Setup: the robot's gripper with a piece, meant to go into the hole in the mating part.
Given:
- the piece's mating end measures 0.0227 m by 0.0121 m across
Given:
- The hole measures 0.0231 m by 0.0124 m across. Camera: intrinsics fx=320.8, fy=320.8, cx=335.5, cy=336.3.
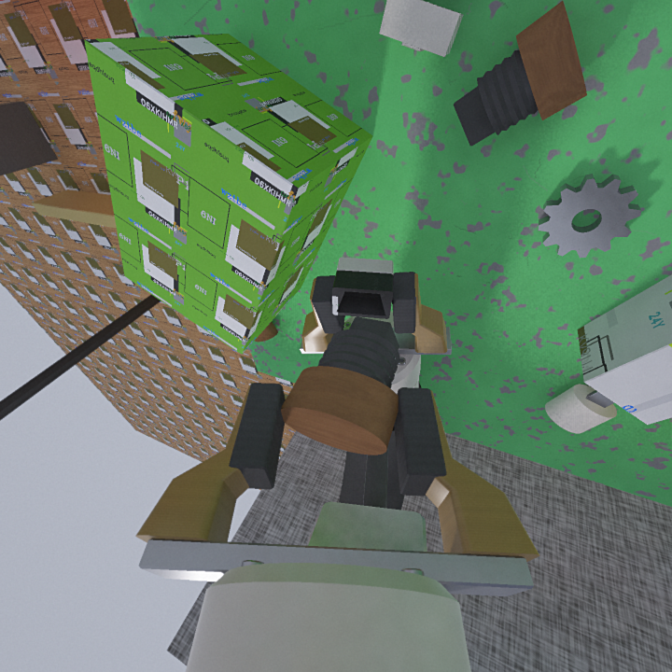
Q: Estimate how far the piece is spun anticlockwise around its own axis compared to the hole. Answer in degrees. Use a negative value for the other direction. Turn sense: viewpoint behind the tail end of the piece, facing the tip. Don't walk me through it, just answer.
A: 6
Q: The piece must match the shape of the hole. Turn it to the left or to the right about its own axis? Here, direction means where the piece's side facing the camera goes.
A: Right
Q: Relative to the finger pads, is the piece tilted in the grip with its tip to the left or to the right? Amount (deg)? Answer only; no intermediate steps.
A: Right, 19°
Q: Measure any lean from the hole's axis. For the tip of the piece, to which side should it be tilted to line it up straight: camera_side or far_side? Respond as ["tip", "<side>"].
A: ["tip", "far_side"]
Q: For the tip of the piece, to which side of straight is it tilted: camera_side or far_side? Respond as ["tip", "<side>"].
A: ["tip", "camera_side"]
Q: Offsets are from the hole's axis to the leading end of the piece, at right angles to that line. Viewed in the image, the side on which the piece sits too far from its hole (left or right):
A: Right
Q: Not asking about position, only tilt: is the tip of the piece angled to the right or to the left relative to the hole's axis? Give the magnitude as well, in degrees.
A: Right, 14°
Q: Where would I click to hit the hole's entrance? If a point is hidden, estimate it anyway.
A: (361, 303)
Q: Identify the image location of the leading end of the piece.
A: (373, 329)
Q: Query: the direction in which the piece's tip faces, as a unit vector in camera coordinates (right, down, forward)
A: [0.36, -0.69, 0.63]
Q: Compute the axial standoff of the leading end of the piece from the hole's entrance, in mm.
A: 14.7 mm
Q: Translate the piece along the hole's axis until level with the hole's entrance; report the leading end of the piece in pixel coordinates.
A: (374, 307)
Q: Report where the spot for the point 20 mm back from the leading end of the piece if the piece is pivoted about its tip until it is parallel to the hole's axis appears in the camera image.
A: (371, 366)
